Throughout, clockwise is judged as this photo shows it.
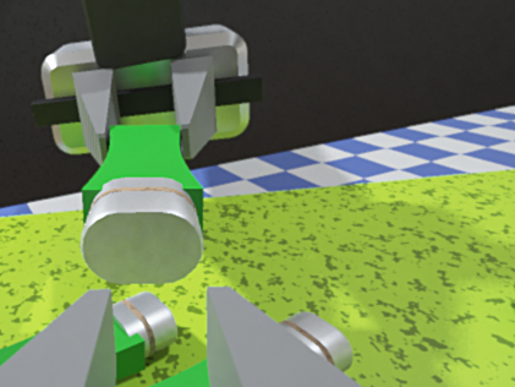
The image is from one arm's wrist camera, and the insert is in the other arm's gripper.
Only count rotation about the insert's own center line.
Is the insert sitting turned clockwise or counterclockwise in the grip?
clockwise
